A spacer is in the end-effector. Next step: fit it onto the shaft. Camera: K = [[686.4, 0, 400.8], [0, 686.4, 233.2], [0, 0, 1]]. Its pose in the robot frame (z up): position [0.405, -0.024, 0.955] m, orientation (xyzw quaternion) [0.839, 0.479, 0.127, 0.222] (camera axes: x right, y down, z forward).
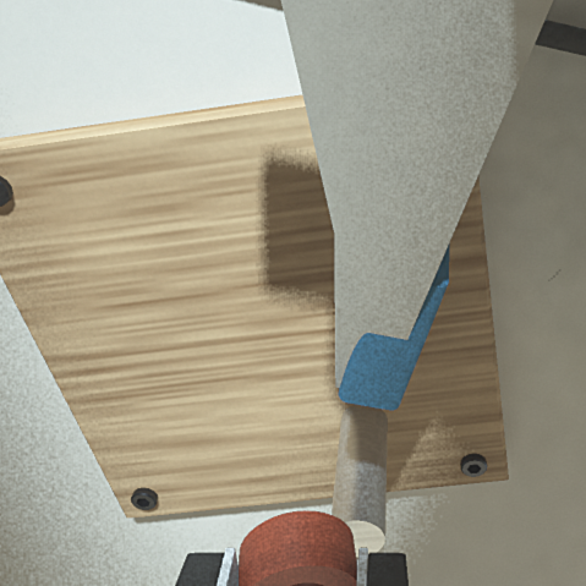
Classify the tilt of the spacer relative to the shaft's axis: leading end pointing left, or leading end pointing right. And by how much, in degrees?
Left, 11°
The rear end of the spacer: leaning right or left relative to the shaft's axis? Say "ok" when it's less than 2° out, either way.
Right
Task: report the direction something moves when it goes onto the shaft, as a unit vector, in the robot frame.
[0.00, 0.00, -1.00]
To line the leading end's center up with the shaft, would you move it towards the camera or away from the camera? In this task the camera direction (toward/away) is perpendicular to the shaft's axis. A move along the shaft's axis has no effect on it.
Away
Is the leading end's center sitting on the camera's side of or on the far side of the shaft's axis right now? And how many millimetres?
Camera's side, 3 mm
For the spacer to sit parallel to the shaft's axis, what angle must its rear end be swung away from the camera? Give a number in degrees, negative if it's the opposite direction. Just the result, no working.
0
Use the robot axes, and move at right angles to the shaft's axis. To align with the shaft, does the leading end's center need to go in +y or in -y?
+y
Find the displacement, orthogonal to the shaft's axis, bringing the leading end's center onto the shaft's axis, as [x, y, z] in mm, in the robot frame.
[6.7, 4.2, 0.0]
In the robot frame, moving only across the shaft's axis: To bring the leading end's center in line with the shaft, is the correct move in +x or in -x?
+x
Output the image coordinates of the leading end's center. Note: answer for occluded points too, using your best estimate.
[297, 546]
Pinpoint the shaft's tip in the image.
[356, 539]
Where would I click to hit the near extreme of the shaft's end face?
[359, 520]
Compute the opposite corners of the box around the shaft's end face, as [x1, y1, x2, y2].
[328, 520, 384, 557]
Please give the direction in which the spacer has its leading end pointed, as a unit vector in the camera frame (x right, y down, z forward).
[-0.18, -0.51, 0.84]
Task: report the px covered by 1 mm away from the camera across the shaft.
5.0
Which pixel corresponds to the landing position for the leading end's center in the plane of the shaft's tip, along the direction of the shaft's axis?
[300, 520]
